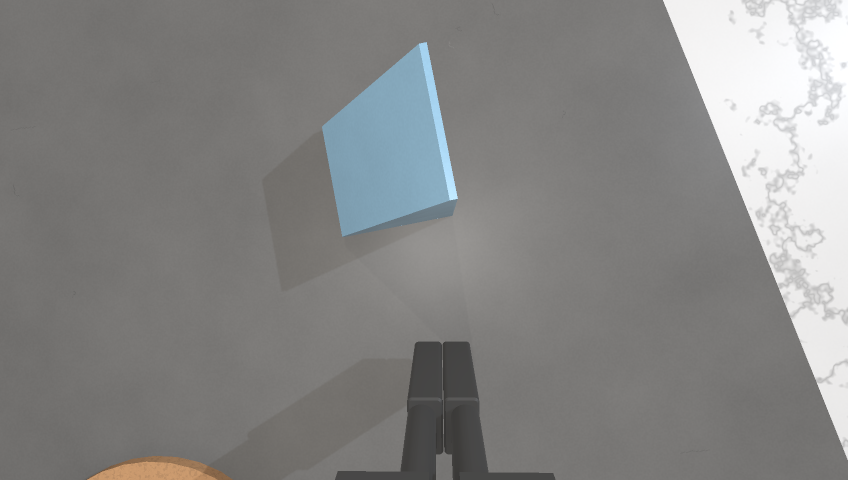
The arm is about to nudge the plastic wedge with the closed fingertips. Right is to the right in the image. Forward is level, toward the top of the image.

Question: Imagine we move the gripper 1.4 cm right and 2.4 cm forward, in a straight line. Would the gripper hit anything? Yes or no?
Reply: No

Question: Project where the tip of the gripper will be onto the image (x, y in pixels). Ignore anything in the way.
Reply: [486, 288]

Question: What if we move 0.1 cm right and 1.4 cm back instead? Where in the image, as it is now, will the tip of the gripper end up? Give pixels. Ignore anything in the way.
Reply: [446, 406]

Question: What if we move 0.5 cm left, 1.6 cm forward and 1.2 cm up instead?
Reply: [425, 320]
